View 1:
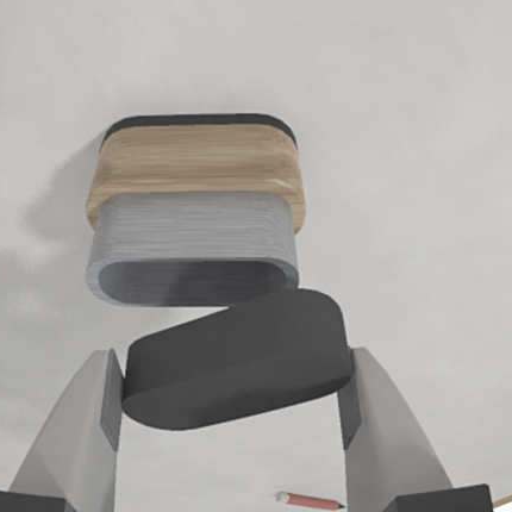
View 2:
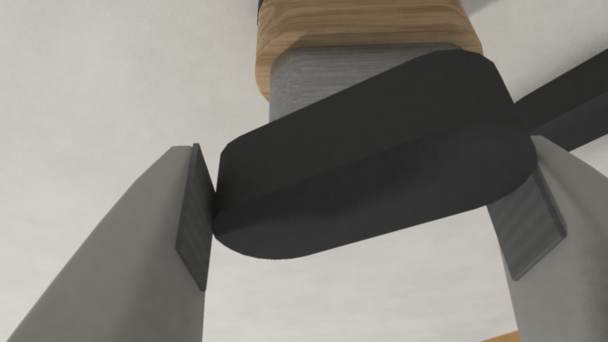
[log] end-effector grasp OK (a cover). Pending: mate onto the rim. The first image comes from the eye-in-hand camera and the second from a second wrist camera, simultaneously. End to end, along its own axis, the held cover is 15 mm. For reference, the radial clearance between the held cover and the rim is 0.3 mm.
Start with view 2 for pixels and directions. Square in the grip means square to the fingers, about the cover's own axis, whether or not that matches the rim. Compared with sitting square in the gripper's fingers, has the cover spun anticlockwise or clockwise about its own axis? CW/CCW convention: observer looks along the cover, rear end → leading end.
Anticlockwise
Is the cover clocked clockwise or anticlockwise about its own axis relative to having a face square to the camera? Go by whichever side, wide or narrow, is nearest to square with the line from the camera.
Anticlockwise
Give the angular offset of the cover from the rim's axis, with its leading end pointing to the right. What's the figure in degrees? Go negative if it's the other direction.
0
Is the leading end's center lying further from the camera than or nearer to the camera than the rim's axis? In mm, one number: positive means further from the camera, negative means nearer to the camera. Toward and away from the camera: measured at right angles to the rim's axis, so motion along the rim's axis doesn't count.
-12.1
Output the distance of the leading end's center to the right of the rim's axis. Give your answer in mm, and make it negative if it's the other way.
-6.4
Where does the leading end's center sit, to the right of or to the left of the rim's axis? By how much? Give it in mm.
6.4 mm left
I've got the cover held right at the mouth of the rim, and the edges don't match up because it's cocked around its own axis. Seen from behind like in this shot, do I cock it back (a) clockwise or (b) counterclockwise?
a
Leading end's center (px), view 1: (230, 339)
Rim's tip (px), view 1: (191, 283)
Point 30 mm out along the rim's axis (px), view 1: (185, 401)
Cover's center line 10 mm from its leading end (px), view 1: (230, 376)
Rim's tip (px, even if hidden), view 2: (380, 138)
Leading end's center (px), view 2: (348, 138)
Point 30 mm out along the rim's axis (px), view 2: (405, 263)
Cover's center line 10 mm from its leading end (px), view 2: (354, 180)
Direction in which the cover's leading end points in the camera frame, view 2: [-0.03, -0.80, 0.60]
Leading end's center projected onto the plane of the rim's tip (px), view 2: (344, 105)
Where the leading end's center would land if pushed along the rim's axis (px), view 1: (230, 309)
